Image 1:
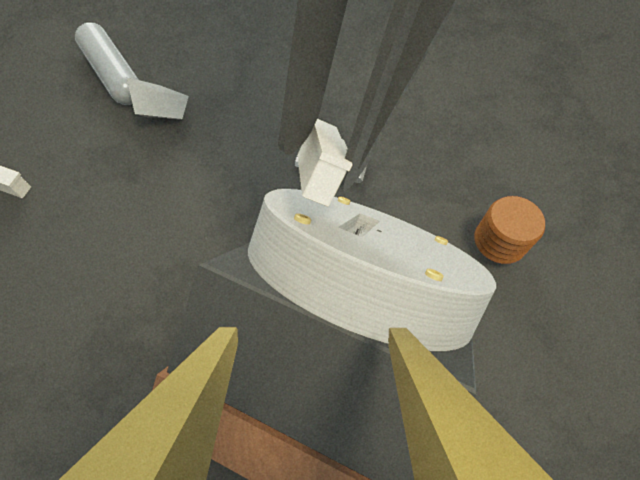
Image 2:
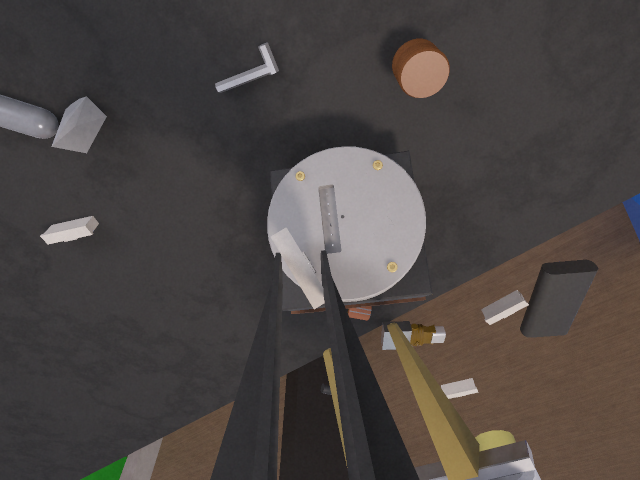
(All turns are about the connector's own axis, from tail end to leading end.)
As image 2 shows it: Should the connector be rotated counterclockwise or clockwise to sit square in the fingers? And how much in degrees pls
Clockwise, 28°
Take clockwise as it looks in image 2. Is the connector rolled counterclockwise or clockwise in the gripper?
Counterclockwise
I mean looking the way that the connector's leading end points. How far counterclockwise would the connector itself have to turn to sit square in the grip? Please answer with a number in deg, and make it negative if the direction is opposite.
-28
